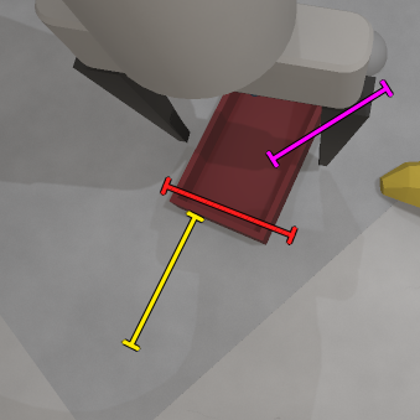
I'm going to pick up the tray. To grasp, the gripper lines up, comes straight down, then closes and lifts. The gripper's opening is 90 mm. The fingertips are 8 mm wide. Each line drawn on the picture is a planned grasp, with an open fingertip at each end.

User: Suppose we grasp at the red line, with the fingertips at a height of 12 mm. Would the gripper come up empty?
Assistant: No.
